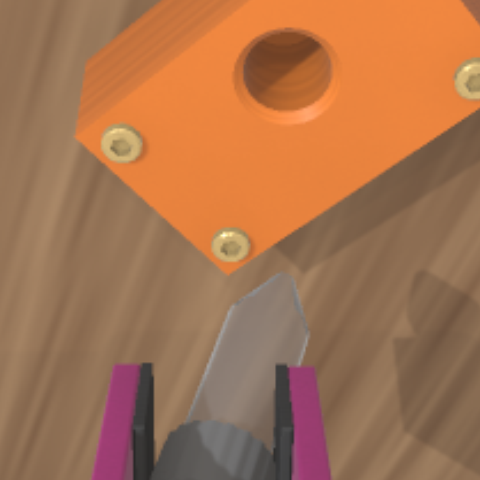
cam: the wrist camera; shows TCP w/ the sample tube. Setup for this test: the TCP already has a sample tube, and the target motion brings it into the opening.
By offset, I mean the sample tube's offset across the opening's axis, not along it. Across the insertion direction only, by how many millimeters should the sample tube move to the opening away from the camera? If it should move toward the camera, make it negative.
-24.6 mm
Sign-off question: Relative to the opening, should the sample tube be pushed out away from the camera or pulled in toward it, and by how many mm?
In toward the camera, 24.6 mm
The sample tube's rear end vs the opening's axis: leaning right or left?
left
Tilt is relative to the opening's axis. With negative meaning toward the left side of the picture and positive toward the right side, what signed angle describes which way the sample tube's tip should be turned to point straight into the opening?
-14°
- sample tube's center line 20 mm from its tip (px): (255, 363)
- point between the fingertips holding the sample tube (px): (214, 426)
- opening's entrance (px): (287, 77)
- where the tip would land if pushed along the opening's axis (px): (281, 203)
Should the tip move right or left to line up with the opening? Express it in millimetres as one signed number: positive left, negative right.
-2.1
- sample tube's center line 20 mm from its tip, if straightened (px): (288, 365)
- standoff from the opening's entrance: 20.8 mm
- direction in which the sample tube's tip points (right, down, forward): [0.23, -0.71, 0.67]
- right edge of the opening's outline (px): (332, 75)
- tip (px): (284, 280)
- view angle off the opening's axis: 31°
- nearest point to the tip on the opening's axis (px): (291, 152)
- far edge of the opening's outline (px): (289, 116)
